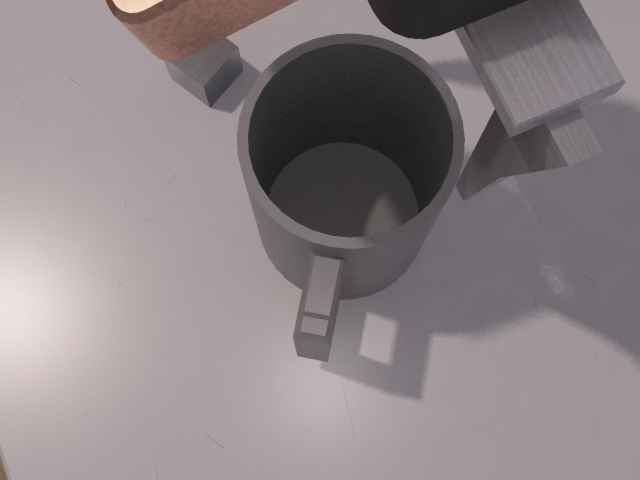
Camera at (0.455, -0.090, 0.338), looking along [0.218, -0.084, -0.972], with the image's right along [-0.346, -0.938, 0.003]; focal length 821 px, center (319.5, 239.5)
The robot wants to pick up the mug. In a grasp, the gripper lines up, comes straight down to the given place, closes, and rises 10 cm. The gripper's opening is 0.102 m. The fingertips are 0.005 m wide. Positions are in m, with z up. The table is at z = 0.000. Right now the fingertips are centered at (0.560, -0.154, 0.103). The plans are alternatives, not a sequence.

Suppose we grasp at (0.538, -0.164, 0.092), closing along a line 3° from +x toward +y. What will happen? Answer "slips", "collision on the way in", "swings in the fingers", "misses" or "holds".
slips

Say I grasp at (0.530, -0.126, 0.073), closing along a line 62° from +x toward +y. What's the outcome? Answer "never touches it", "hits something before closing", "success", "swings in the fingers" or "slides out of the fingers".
success

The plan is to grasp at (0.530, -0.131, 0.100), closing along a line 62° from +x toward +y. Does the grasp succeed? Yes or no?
No

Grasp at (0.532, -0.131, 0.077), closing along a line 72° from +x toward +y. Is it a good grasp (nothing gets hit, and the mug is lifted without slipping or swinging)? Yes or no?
Yes

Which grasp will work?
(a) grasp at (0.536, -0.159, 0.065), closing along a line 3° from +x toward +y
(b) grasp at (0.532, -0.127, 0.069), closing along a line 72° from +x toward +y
(b)

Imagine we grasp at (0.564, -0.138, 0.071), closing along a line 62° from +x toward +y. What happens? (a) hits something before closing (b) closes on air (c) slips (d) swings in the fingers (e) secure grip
c

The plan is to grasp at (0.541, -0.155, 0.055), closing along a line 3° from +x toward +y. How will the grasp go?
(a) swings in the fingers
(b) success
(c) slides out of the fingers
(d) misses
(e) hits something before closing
c

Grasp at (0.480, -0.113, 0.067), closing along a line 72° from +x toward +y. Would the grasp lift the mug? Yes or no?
Yes

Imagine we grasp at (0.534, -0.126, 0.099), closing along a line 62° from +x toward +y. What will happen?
The fingers miss it, and close on air.

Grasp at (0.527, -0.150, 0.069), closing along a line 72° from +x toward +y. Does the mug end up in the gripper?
No
